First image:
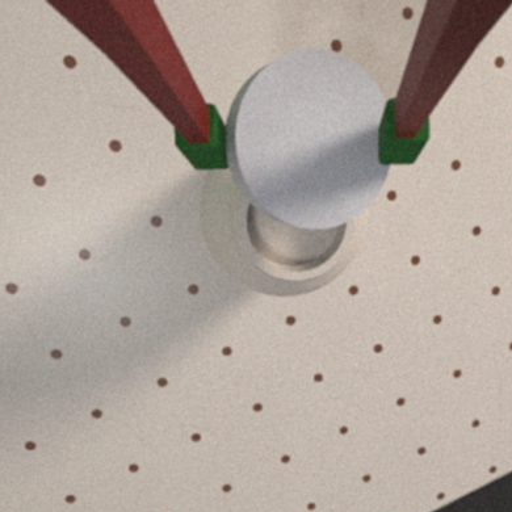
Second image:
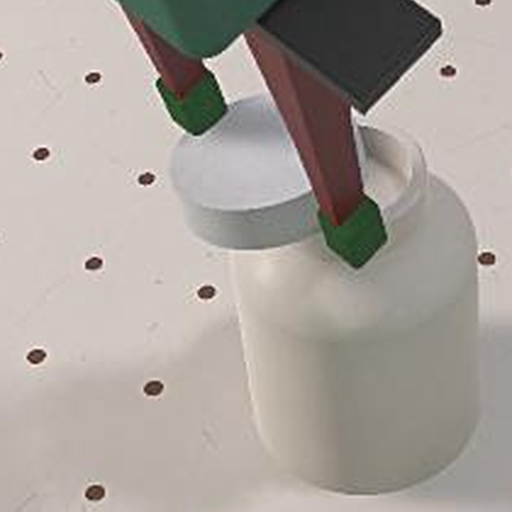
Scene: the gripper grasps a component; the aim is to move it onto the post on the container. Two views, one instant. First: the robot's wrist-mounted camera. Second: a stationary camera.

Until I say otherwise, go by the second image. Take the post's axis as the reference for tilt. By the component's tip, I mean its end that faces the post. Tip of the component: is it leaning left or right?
Right.
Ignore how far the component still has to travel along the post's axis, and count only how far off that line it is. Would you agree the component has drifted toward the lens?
Yes
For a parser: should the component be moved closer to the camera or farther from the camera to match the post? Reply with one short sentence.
It should be moved farther from the camera.
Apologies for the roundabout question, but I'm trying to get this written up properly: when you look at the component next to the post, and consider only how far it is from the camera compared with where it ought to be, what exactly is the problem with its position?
It's too close to the camera
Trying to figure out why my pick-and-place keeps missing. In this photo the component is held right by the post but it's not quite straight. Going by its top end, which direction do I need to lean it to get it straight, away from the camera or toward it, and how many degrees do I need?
Toward the camera, 9.1°
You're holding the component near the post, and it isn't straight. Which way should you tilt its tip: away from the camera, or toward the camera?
away
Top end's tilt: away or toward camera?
away
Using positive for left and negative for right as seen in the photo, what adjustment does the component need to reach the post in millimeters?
-17.4 mm
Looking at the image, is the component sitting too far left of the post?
Yes
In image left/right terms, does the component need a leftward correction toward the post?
No
